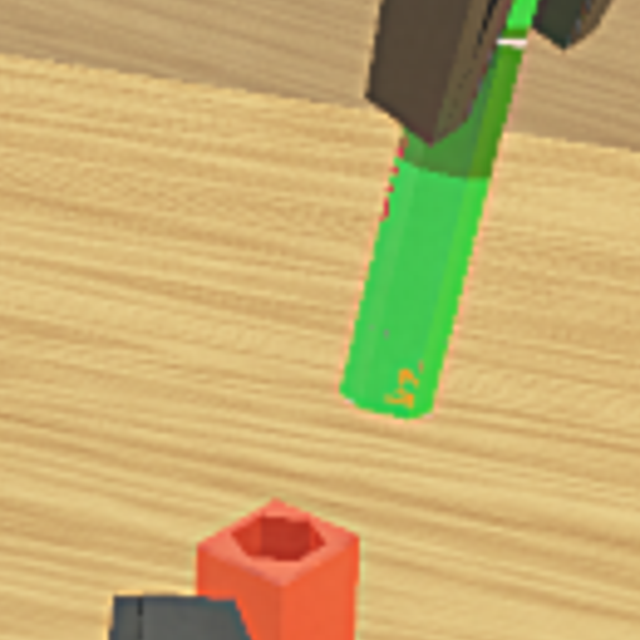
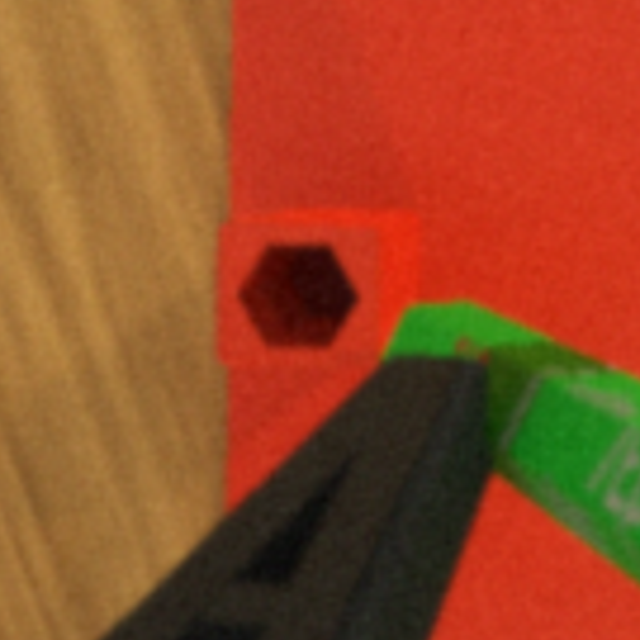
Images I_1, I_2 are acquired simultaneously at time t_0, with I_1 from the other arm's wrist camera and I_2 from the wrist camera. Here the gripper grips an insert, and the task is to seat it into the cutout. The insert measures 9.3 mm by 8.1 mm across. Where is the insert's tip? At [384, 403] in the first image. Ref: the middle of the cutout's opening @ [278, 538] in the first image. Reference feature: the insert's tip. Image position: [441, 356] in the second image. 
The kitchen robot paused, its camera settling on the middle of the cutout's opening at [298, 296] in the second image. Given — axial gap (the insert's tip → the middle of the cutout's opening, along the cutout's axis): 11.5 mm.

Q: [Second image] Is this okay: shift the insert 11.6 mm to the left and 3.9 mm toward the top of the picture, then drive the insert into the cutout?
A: No. Tilt the insert's rear end 15 degrees to the left and 2 degrees toward the top of the picture, pivoting on its tip. Turn it 4 degrees clockwise, as seen from its rear end. Then make that move, and slide it straight in.
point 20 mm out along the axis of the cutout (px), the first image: [284, 354]
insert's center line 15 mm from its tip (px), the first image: [421, 256]
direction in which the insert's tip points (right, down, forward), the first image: [-0.21, 0.92, 0.34]
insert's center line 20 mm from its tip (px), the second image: [508, 396]
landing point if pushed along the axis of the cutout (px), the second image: [448, 342]
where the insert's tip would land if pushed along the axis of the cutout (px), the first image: [378, 505]

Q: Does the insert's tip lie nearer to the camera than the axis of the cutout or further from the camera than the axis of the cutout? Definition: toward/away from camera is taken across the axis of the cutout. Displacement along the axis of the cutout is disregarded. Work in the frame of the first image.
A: further

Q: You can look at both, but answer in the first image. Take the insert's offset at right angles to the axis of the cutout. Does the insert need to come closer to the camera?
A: Yes.
